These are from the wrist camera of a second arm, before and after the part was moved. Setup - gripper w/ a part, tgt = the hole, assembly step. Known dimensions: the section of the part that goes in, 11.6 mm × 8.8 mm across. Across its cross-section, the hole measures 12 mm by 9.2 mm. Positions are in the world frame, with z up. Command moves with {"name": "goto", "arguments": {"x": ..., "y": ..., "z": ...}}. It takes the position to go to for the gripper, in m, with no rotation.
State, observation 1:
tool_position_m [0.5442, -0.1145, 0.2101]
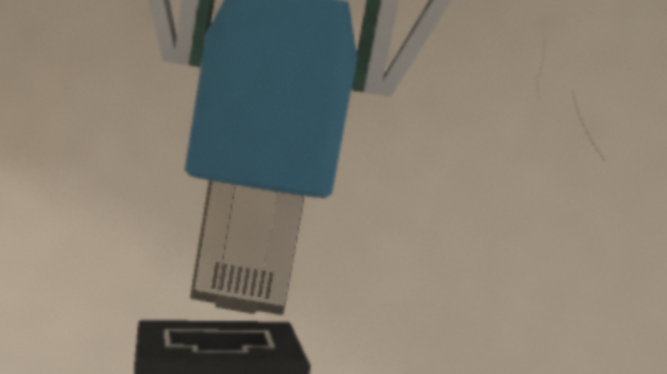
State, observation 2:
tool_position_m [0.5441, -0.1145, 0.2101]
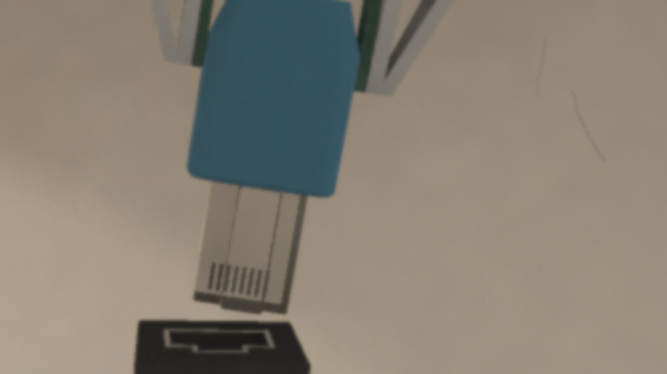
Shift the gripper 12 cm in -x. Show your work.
Now at [0.5441, -0.1145, 0.2101]
Move by [-0.1200, 0.0000, 0.0000]
x: 0.5441 - 0.1200 = 0.4241
y: -0.1145 + 0.0000 = -0.1145
z: 0.2101 + 0.0000 = 0.2101
Answer: {"name": "goto", "arguments": {"x": 0.4241, "y": -0.1145, "z": 0.2101}}
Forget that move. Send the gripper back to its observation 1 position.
{"name": "goto", "arguments": {"x": 0.5442, "y": -0.1145, "z": 0.2101}}
